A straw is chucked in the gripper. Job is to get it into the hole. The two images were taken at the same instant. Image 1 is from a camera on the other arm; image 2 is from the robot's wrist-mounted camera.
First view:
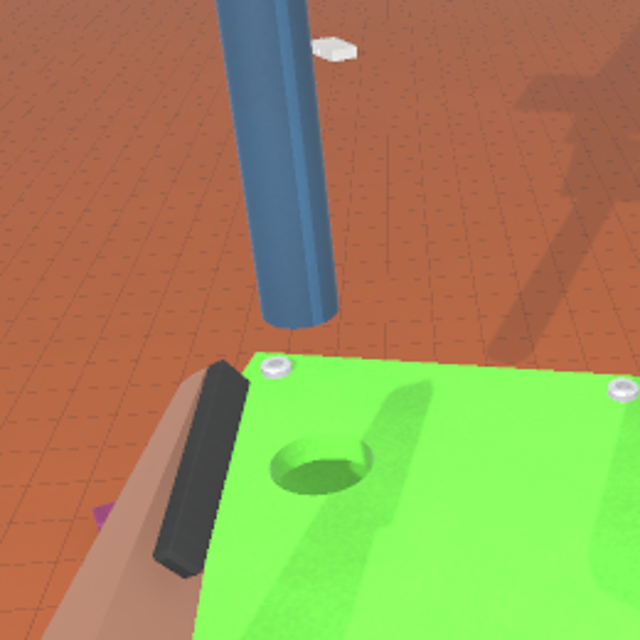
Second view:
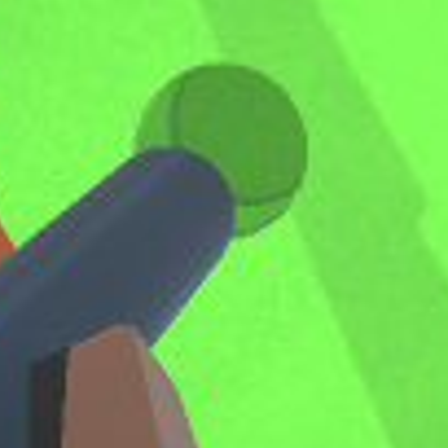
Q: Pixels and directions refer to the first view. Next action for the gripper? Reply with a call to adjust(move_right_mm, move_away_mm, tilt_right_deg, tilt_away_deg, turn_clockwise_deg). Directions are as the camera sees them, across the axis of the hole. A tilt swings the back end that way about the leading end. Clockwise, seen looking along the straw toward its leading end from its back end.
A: adjust(0.3, 0.6, 0, 0, 0)
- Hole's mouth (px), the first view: (321, 462)
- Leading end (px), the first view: (300, 310)
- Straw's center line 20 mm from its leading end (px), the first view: (282, 167)
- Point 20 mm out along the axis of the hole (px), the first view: (307, 344)
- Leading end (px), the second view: (167, 215)
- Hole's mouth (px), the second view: (220, 153)
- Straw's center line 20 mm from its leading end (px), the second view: (111, 273)
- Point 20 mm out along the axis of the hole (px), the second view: (178, 194)
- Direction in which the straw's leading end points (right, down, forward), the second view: [0.26, -0.37, 0.89]
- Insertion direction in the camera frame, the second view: [0.26, -0.37, 0.89]
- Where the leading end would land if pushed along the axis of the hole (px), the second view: (222, 160)
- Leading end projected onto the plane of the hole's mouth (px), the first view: (319, 465)
